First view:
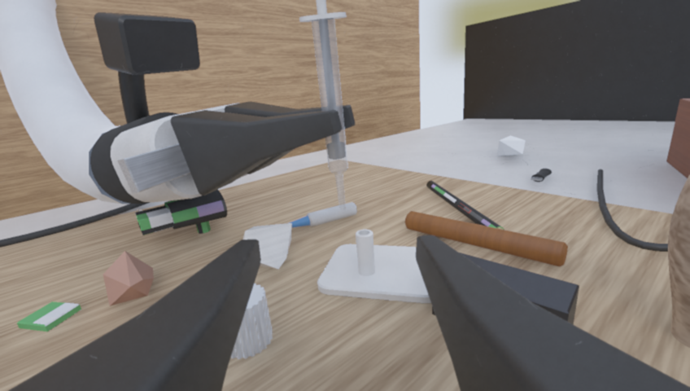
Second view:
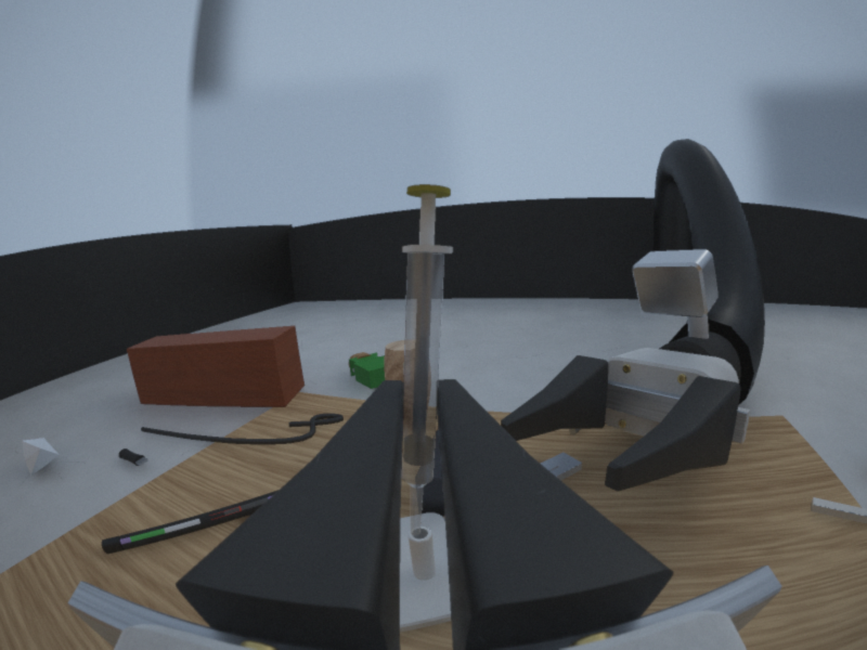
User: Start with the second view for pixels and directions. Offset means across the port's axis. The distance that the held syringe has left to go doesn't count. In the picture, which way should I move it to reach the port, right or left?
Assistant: right

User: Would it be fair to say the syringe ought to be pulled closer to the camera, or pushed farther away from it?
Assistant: pushed

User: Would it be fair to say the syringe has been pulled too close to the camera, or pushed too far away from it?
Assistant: pulled

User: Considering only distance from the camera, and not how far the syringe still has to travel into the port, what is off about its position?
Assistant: It is too close to the camera

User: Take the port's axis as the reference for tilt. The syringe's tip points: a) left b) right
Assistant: a

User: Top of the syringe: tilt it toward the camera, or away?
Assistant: Toward

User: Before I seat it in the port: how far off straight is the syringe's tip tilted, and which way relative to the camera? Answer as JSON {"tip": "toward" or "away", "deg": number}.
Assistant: {"tip": "toward", "deg": 3}

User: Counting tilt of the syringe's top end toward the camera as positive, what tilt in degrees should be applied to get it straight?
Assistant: 3°
